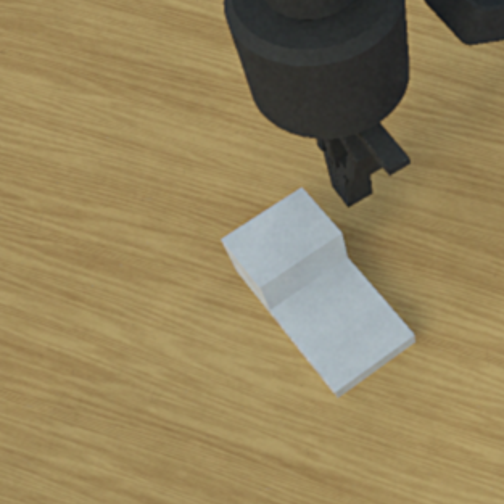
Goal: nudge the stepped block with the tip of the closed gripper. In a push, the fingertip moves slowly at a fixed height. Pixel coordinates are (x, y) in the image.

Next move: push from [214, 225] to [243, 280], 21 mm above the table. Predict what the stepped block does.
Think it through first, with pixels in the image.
In the image, it goes mostly down.
The center of mass is at [304, 274]. Projected to the push's height, it's at [302, 270].
The push's line passes left of the center of mass.
Pushing down, left of the center of mass, turns it counterclockwise.
Answer: It slides, and turns counterclockwise by about 25° (seen from above).
